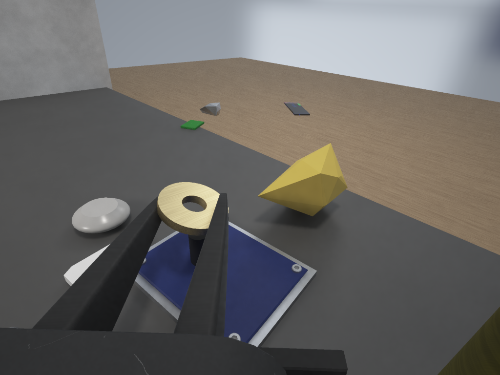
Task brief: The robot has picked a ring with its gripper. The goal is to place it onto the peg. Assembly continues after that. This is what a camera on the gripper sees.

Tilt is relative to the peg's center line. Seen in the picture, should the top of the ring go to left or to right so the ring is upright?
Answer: left
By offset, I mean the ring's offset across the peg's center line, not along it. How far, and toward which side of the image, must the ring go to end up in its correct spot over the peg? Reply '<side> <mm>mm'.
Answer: right 2.6mm
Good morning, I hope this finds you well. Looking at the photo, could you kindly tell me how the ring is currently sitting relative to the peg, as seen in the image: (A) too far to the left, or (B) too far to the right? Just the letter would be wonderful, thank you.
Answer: A
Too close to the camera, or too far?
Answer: Too far.
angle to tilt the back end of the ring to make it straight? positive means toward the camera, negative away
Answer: -6°
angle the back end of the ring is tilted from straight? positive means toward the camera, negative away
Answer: +6°
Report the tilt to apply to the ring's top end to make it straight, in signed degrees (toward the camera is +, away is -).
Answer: -6°
